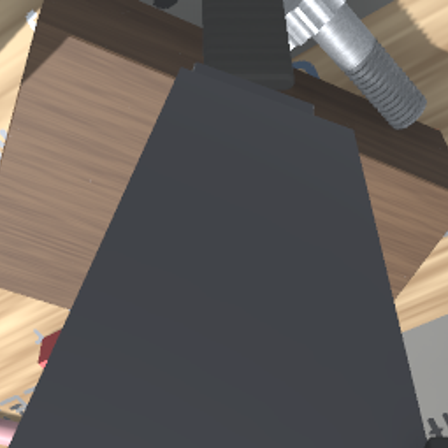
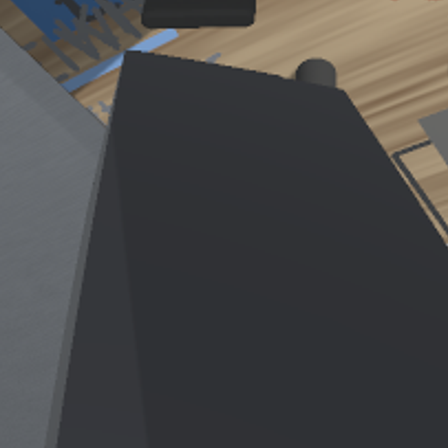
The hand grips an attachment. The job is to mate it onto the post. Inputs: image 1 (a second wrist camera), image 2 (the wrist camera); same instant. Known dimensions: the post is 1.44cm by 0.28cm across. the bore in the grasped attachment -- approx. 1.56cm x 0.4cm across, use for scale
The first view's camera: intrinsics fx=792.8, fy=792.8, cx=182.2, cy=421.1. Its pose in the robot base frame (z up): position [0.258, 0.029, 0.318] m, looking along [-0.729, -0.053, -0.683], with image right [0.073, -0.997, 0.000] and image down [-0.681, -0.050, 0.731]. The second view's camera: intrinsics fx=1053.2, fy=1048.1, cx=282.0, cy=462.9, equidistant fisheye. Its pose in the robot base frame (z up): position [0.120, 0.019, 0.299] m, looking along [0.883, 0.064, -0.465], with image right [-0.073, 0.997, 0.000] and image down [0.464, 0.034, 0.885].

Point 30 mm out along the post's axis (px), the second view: (180, 166)
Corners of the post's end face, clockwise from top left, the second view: (146, 18), (248, 15), (248, 25), (147, 27)
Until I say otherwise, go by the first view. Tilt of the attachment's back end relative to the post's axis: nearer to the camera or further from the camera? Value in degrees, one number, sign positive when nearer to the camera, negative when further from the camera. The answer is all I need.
-1
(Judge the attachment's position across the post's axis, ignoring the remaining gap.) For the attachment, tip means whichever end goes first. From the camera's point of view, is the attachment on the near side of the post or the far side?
The near side.
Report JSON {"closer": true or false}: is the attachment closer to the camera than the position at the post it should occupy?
{"closer": true}
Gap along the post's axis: 9.9 mm
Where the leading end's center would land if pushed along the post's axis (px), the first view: (244, 65)
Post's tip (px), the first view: (249, 84)
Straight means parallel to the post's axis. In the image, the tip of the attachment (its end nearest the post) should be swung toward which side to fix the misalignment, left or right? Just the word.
left
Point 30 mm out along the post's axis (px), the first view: (260, 209)
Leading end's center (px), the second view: (201, 85)
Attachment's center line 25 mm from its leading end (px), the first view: (231, 218)
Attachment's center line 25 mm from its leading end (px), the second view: (219, 211)
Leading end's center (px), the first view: (247, 102)
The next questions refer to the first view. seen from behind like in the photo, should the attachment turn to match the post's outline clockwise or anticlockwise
anticlockwise
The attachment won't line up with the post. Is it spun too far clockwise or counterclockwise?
It's spun 17° too far clockwise.
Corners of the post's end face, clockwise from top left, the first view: (209, 80), (290, 80), (289, 88), (209, 88)
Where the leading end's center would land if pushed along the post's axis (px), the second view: (206, 42)
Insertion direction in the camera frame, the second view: [0.00, -0.82, 0.58]
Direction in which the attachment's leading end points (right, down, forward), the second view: [-0.13, -0.79, 0.60]
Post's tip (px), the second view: (197, 21)
